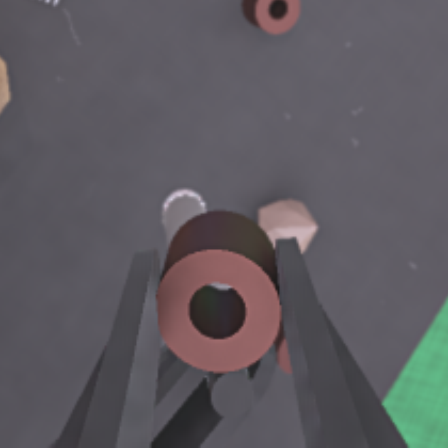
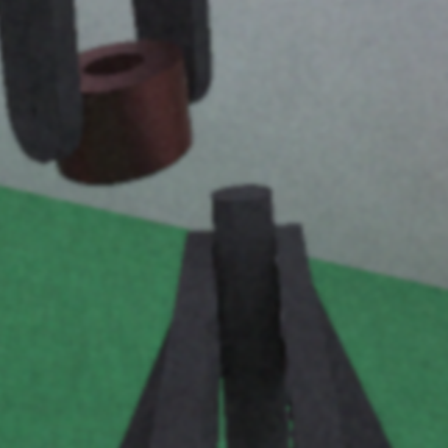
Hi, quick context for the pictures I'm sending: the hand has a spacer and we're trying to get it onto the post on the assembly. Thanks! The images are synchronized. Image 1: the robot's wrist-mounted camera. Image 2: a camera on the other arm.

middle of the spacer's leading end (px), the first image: x=221, y=264
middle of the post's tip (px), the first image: x=232, y=394
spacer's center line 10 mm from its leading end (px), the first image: x=219, y=291
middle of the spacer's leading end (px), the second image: x=126, y=151
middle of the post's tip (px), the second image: x=241, y=192
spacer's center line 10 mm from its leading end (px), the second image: x=118, y=98
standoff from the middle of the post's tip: 3.4 mm
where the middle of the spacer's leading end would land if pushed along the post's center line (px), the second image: x=126, y=170
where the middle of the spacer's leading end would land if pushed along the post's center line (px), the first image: x=219, y=258

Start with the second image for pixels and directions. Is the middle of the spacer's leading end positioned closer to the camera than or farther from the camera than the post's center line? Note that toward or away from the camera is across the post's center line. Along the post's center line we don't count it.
farther

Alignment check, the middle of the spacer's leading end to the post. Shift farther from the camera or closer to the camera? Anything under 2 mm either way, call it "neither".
closer

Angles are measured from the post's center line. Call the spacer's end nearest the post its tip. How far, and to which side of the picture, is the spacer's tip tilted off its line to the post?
5° to the right

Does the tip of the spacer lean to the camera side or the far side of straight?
It leans to the far side, by 14°.

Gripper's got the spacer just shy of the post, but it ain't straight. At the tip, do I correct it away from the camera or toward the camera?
Toward

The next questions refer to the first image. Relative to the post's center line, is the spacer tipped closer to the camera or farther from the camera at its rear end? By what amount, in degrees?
5° farther

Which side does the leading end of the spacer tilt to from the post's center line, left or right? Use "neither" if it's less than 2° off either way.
right

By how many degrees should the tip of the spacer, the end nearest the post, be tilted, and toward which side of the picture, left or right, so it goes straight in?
14° to the left
